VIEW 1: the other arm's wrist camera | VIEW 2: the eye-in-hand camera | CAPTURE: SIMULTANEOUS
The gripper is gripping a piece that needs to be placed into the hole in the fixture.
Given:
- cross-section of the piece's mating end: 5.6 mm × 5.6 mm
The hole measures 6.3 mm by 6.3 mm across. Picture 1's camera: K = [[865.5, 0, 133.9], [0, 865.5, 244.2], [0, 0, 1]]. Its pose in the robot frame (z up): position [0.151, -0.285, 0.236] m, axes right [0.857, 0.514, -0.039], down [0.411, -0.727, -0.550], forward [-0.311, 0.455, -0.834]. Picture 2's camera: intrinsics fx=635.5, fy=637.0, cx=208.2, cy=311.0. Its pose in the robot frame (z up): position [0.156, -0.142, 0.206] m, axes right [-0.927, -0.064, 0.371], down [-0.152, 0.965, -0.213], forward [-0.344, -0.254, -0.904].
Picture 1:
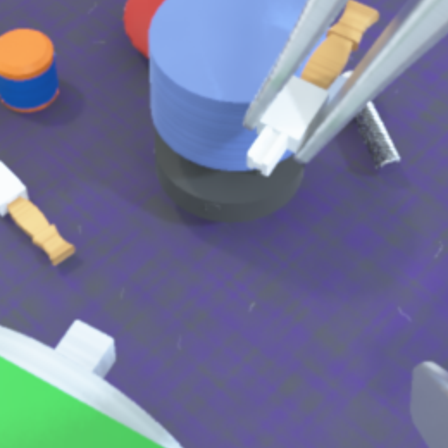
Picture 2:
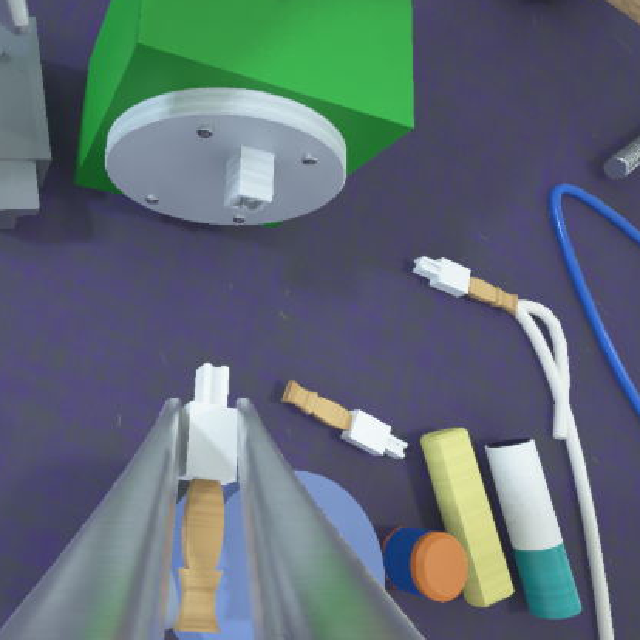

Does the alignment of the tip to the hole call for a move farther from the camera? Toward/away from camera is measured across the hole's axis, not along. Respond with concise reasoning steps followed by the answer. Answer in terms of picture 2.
Picture 2: tip at x=212, y=368, hole at x=247, y=204
Picture 1: tip at x=257, y=165, hole at x=97, y=338
Let g be the gap along the axis, d the offset away from picture 2's camera, and s the offset to the right in picture 2
s ≈ -6.3 mm
In picture 2 it looks 36.0 mm out along the axis: 0.91 g + 0.41 d + 0.01 s = 36.0
In picture 1 it looks 54.0 mm out along the axis: 0.94 g - 0.35 d + 0.03 s = 54.0
Solving: g = 49.5 mm, d = -21.9 mm
=> Yes
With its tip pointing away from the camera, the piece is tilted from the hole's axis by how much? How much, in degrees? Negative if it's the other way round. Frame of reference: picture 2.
9
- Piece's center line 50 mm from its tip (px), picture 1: x=358, y=16
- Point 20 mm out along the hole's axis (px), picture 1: x=141, y=273
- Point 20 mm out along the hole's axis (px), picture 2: x=244, y=273
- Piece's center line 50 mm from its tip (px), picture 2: x=197, y=619
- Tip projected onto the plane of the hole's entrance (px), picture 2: x=225, y=164
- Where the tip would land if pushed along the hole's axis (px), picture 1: x=149, y=330
